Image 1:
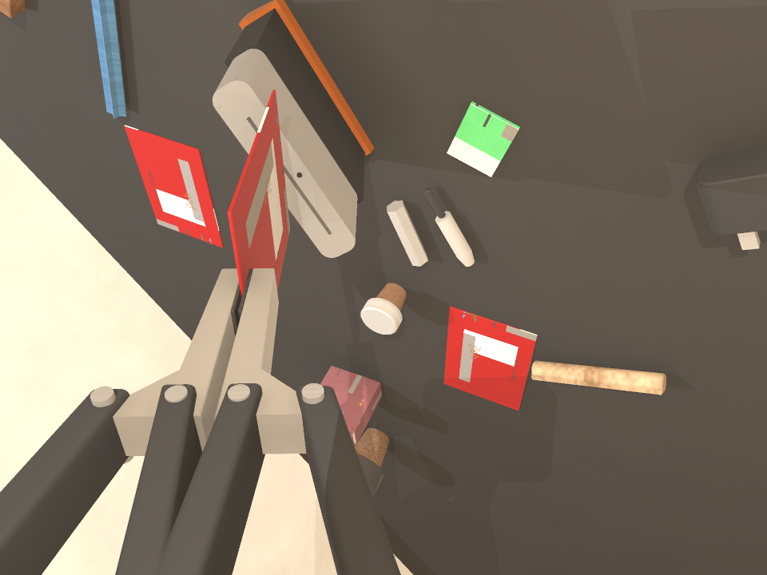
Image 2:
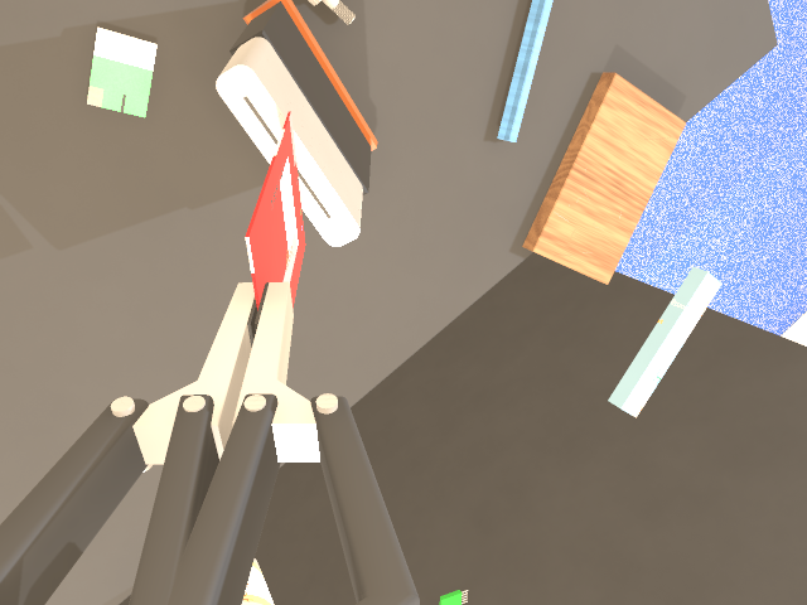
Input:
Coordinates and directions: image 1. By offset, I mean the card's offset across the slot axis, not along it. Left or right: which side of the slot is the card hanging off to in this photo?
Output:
left

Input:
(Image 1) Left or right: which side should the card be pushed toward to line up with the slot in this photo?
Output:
right

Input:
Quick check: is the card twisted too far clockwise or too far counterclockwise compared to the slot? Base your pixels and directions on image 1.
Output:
clockwise

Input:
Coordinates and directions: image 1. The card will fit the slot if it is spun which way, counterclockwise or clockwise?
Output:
counterclockwise

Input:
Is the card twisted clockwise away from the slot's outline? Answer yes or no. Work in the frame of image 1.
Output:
Yes

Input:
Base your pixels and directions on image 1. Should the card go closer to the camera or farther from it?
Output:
Farther

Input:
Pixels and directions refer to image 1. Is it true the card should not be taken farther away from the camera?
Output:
No
